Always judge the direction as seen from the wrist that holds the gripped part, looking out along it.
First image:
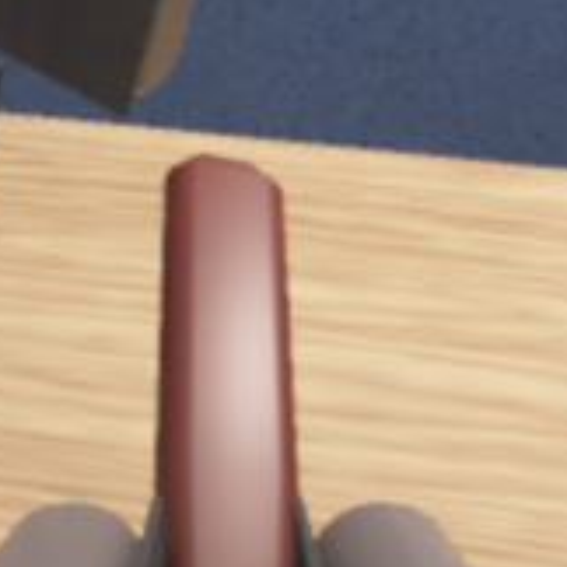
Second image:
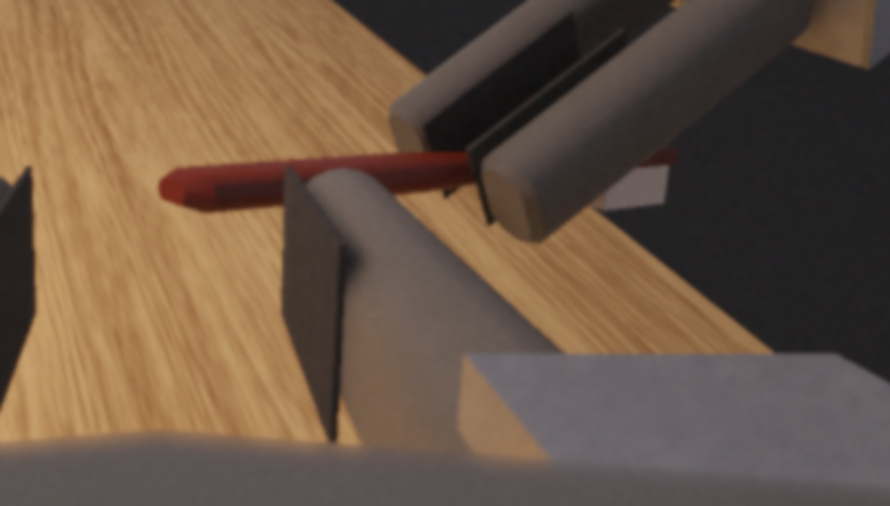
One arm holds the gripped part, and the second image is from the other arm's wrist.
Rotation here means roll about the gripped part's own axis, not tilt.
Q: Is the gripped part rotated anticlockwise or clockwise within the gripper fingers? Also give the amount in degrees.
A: 15.2 degrees clockwise
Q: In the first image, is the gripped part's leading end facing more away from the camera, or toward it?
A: away
